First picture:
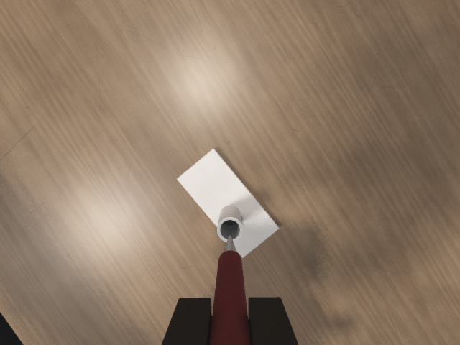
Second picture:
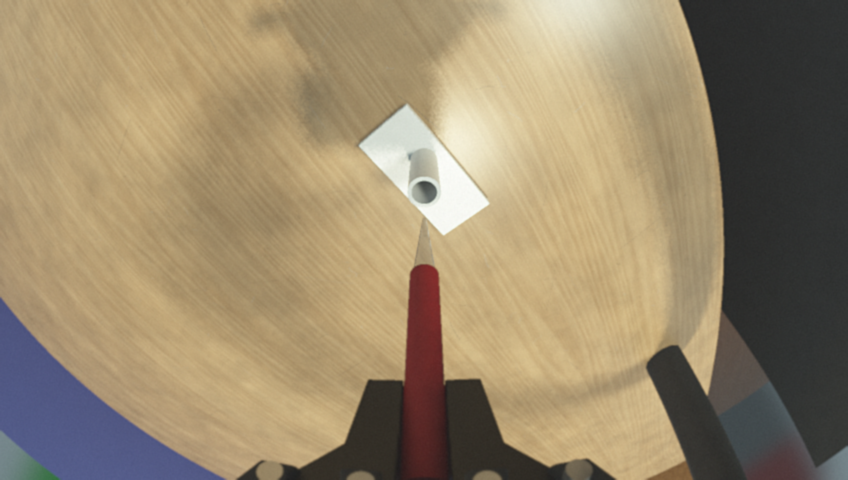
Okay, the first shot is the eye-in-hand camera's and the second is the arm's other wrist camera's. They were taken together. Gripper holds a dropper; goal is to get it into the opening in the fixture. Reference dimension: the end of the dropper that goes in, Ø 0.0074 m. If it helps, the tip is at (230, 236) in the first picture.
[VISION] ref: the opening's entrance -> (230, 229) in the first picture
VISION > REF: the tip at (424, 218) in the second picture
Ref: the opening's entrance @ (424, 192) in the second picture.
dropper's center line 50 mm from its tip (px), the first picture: (230, 277)
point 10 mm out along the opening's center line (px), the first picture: (230, 234)
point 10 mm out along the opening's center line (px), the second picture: (424, 202)
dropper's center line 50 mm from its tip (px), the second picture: (424, 308)
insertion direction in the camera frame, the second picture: [0.00, -0.54, 0.84]
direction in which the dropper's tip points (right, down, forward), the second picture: [0.00, -0.54, 0.84]
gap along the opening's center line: 20.8 mm
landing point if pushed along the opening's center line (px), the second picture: (424, 196)
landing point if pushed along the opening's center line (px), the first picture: (230, 226)
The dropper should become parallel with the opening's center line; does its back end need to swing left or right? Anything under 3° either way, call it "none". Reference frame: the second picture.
none
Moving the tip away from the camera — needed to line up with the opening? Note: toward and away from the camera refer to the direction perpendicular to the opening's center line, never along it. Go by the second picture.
no
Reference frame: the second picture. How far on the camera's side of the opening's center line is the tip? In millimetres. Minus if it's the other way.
-1.7
